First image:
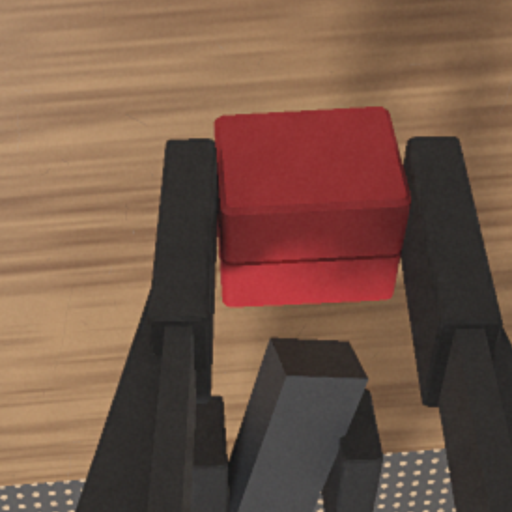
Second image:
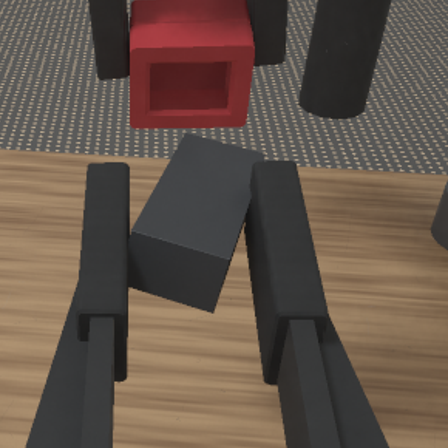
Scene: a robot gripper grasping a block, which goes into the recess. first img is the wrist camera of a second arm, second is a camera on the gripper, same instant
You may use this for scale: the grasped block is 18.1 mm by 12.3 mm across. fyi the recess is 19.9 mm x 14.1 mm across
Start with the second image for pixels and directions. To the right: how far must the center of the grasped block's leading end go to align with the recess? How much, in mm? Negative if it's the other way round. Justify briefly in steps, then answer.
Tip at (218, 167), recess at (189, 89)
Gap along the axis ≈ 31.7 mm
Pushed straight in, it lands at (210, 85)
Its miss has a component of 21.6 px to the right
Scale that way ≈ 4.06 px/mm
Offset = 21.6 / 4.06 = 5.3 mm
So: -5.3
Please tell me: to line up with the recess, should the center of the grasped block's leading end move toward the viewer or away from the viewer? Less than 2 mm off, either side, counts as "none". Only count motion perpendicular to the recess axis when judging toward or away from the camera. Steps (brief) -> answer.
The second image: tip at (218, 167), recess at (189, 89)
The first image: tip at (318, 357), recess at (301, 252)
Let g be the gap along the axis, d the offset away from the second image's camera, and s the offset to the right in the second image
s ≈ 5.3 mm
In the second image it looks 17.8 mm out along the axis: 0.57 g + 0.82 d - 0.02 s = 17.8
In the first image it looks 21.5 mm out along the axis: 0.67 g - 0.74 d - 0.03 s = 21.5
Solving: g = 31.9 mm, d = -0.4 mm
So: none
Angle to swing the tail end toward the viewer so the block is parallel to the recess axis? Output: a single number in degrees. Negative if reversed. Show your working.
Tip at (218, 167)
30 mm back along its center line: (190, 231)
If it were straight, that would be at (228, 265)
The difference has a component of 29.4 px toward the viewer
At about 3.51 px/mm, that's 29.4 / 3.51 = 8.4 mm
Its tail end leans asin(8.4 / 30) = 16° that way, so its tip points away from the viewer
So: -16
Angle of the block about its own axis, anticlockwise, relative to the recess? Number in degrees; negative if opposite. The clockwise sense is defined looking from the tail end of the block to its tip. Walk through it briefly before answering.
Across its tip, its midline runs from (179, 157) to (258, 178)
Matched to the recess, that would run from (178, 162) to (259, 173)
So it's rolled about 8° clockwise
So: -8
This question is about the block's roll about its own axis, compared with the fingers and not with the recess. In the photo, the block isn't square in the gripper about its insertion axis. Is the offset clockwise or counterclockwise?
Clockwise
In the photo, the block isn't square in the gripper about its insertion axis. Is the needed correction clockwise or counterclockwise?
Counterclockwise
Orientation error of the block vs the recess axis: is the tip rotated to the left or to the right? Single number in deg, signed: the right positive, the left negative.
13
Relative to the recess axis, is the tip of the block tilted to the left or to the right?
right
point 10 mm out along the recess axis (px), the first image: (298, 287)
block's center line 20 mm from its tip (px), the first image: (292, 427)
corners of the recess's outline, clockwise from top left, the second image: (150, 66), (232, 64), (227, 111), (149, 112)
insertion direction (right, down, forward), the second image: [0.08, -0.74, 0.67]
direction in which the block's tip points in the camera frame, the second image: [0.35, -0.52, 0.78]
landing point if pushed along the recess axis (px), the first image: (330, 255)
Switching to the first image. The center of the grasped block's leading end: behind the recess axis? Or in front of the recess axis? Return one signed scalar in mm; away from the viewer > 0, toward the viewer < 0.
0.0
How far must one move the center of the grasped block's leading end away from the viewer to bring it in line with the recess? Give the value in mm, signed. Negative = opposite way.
0.0
